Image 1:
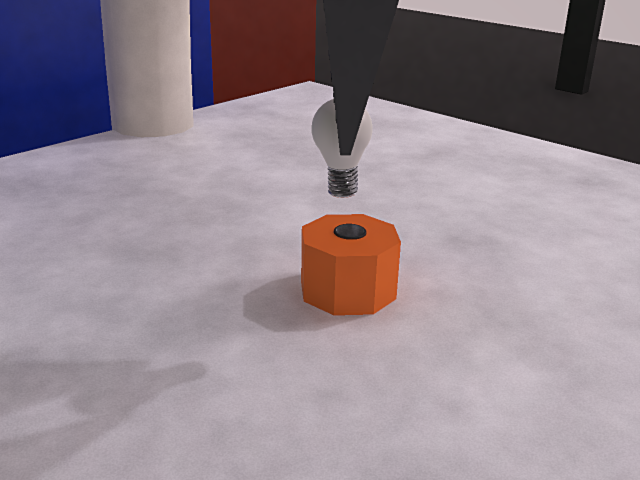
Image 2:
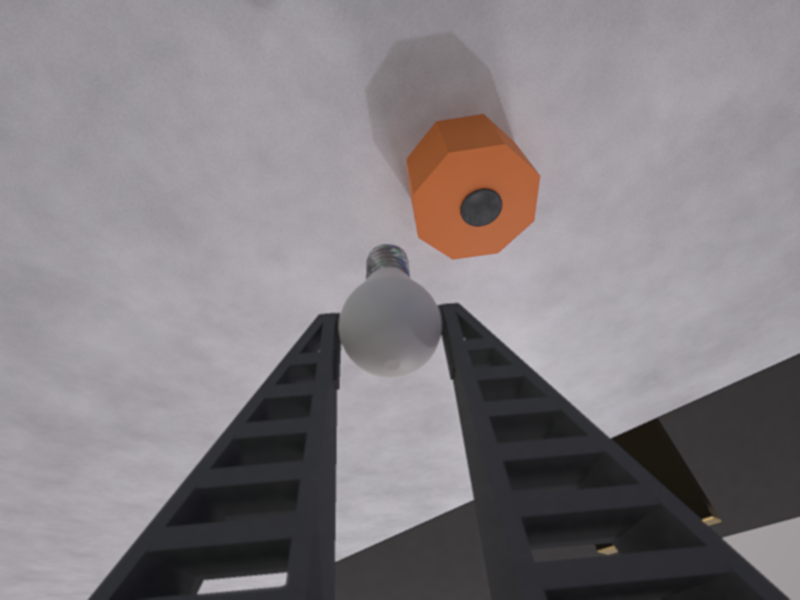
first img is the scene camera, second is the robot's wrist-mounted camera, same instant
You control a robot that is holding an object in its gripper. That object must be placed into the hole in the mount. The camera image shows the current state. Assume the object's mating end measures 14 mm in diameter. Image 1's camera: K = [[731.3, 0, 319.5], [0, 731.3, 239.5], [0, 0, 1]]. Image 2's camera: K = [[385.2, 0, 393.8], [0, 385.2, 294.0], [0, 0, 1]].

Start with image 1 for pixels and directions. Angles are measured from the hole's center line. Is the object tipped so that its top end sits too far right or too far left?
left
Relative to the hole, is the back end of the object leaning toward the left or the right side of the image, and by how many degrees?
Toward the left side, 3 degrees
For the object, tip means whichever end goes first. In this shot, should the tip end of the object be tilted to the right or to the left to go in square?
It should be tilted to the left.
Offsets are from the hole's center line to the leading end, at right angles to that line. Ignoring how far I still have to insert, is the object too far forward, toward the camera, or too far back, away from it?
It's too far forward.
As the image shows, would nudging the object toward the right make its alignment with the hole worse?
No
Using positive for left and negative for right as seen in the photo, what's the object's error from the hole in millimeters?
+4 mm
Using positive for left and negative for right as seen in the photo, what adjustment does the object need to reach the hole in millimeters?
-4 mm
